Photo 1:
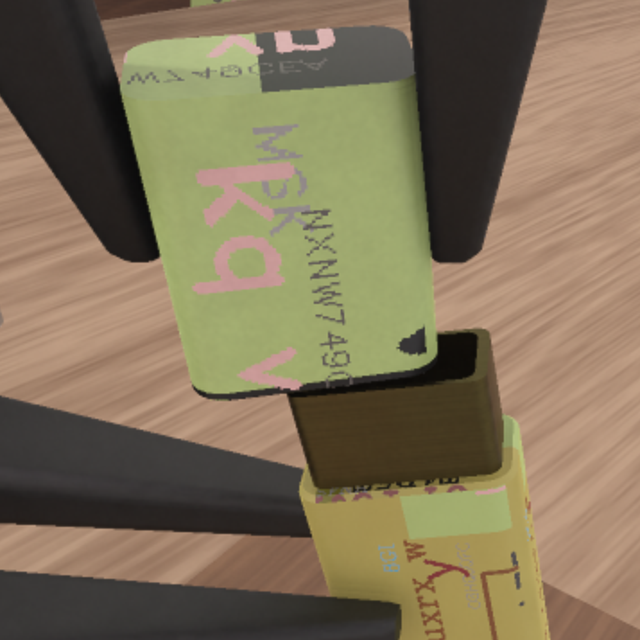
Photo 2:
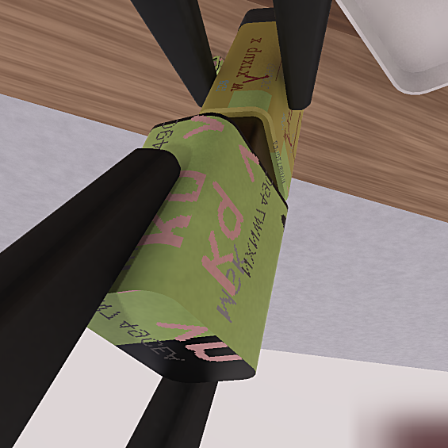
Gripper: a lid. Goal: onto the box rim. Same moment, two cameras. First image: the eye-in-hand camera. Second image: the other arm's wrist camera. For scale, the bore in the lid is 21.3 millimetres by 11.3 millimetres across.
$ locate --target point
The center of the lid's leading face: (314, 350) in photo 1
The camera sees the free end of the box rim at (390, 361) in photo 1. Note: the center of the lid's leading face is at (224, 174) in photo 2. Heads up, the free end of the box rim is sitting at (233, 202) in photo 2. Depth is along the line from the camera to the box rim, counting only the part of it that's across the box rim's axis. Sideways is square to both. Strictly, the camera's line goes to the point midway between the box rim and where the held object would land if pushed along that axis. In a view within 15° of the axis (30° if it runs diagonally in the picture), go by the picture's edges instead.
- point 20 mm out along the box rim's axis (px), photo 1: (349, 178)
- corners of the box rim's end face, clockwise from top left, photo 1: (301, 344), (490, 326), (486, 380), (283, 399)
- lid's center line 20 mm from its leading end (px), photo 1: (287, 169)
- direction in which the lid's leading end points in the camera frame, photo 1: [-0.01, 0.76, 0.65]
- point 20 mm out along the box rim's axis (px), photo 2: (205, 292)
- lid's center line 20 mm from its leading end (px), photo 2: (190, 276)
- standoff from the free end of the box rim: 2 mm
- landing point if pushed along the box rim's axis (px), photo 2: (226, 167)
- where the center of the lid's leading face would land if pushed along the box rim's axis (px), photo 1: (318, 364)

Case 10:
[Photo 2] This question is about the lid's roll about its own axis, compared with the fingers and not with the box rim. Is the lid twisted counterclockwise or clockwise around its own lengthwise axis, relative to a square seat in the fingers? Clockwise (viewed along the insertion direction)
counterclockwise

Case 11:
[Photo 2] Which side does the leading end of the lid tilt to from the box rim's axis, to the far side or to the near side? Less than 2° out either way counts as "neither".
near side

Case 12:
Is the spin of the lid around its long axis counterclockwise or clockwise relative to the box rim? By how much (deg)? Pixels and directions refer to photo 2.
13° counterclockwise

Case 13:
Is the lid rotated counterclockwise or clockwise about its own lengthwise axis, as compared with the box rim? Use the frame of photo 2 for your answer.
counterclockwise

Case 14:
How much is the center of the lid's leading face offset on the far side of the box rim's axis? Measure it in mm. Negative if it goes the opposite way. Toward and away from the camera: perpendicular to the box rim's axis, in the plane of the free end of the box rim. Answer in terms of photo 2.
-7

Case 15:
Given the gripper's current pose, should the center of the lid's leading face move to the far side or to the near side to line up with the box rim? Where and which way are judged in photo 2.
far side
